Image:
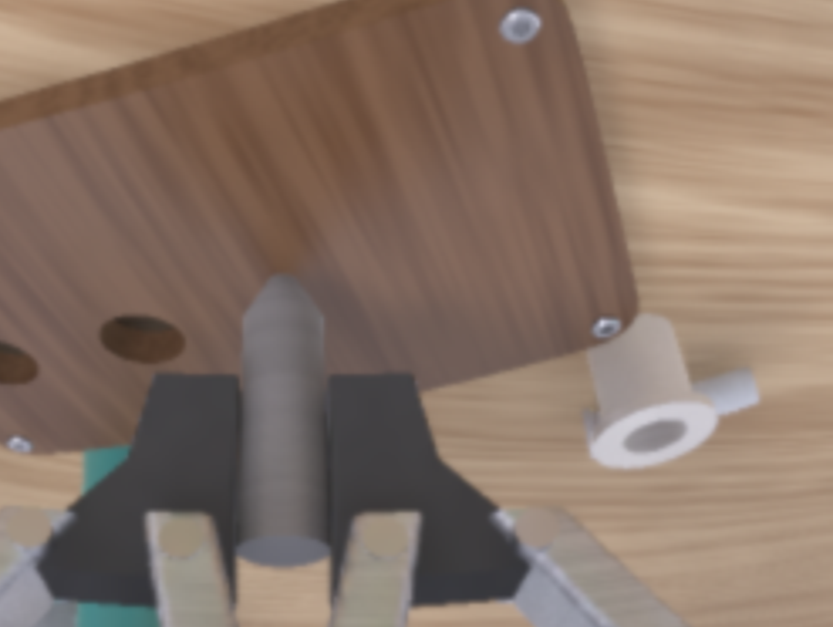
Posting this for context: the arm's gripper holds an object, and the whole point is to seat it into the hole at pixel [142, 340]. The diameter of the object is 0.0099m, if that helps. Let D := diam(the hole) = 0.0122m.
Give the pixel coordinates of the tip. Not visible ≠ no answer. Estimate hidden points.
(283, 283)
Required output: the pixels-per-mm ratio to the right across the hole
7.2
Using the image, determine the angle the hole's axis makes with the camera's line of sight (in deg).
55°
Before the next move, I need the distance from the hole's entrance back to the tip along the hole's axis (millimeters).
1 mm
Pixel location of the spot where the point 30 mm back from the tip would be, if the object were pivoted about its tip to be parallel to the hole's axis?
(282, 490)
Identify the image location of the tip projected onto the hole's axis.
(141, 347)
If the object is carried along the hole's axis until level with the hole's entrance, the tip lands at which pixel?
(283, 275)
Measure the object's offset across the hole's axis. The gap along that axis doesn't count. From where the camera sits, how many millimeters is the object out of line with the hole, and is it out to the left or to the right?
18 mm, to the right
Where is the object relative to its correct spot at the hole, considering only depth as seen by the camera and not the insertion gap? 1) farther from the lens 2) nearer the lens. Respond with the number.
2
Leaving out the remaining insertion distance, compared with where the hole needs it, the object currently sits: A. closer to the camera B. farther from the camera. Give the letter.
A
